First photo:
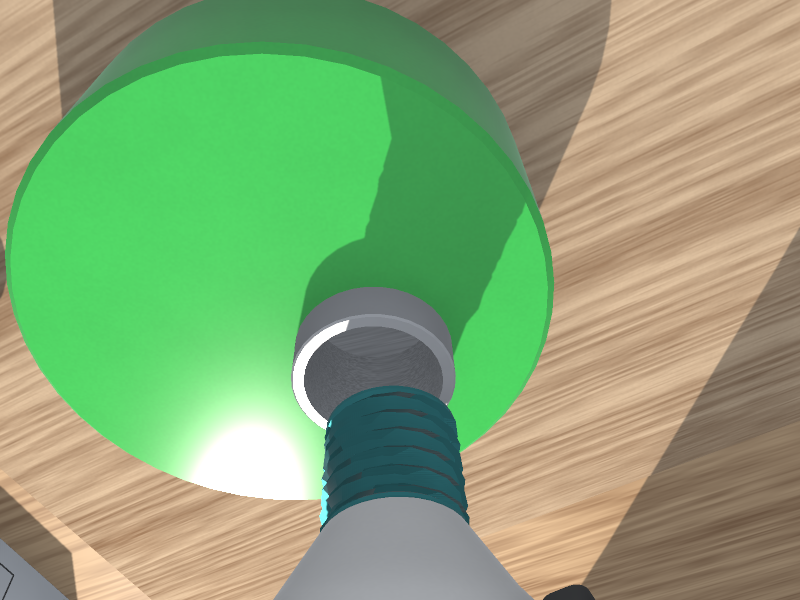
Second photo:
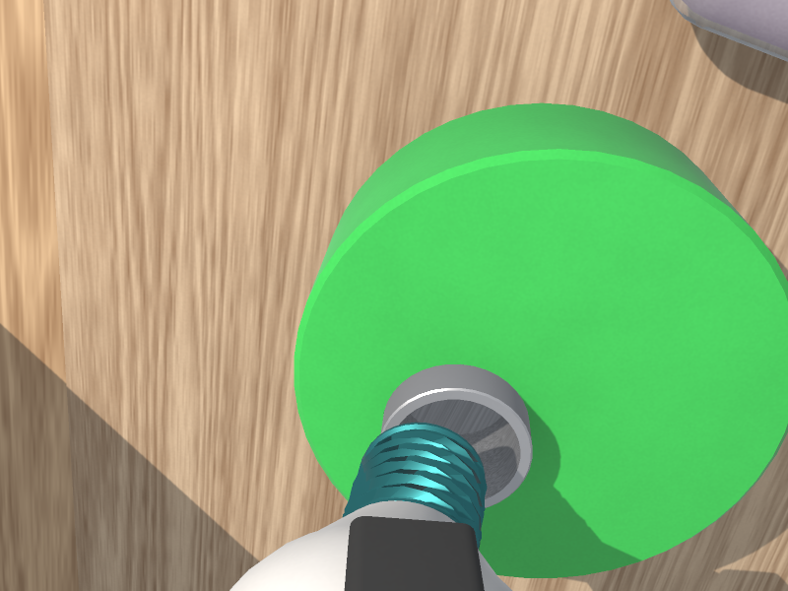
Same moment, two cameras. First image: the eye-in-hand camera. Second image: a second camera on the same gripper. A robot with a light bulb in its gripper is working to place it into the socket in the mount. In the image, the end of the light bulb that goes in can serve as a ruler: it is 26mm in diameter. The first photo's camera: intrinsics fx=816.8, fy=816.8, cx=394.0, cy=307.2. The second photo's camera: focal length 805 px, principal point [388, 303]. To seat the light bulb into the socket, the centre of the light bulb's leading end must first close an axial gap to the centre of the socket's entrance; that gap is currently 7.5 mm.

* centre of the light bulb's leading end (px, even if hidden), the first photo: [390, 429]
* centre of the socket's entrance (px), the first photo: [373, 382]
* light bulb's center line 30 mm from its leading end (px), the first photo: [396, 565]
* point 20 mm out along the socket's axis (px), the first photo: [373, 455]
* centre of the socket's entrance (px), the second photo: [455, 453]
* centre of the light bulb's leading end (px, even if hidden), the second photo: [423, 472]
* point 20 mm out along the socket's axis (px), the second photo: [453, 518]
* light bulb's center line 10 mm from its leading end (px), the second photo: [417, 503]
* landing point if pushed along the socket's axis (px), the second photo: [425, 450]
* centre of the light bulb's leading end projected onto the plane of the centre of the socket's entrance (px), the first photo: [390, 403]
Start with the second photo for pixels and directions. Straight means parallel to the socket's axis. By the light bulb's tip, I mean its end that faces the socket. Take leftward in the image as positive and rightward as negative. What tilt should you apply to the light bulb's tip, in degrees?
5°
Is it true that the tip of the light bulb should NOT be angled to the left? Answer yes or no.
no
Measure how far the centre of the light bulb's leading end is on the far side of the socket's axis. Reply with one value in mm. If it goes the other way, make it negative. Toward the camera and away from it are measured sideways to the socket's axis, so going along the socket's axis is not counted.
-0.4
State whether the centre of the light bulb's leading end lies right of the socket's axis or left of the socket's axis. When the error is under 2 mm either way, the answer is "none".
left
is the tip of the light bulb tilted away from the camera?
yes
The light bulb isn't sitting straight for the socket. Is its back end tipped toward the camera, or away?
Toward
